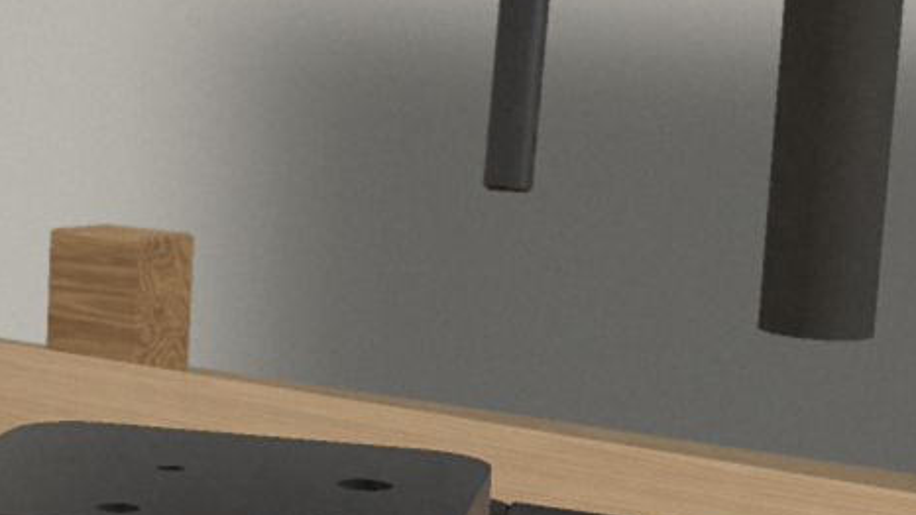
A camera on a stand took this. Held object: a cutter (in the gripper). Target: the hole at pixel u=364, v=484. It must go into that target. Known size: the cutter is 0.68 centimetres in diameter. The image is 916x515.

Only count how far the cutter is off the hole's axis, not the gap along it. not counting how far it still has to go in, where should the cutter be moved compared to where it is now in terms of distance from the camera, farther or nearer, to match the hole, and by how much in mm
nearer, 20.3 mm

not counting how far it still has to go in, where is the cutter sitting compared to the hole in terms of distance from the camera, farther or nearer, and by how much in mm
farther, 20.3 mm

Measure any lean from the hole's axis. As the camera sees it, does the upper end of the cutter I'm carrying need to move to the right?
No

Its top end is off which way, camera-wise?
Away from the camera.

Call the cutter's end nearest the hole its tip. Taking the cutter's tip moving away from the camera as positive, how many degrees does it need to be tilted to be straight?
4.2°

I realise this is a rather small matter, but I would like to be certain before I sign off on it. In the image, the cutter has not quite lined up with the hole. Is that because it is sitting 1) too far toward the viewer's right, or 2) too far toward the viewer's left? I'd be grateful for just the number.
1

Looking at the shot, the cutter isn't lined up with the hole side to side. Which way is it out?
Right

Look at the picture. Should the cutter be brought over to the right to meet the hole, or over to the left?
left
